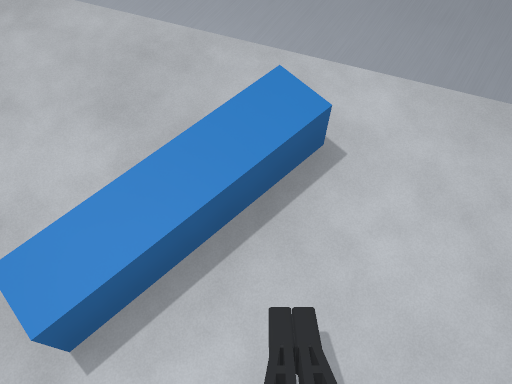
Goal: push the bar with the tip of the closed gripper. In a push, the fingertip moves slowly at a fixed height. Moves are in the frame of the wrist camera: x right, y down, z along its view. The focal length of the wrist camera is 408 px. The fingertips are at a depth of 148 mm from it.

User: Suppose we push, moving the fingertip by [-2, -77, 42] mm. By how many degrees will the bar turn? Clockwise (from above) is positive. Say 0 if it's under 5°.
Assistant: -15

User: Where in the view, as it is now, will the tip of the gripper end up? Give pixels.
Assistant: [279, 126]

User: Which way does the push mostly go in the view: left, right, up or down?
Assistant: up

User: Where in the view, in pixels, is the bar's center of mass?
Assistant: [183, 196]
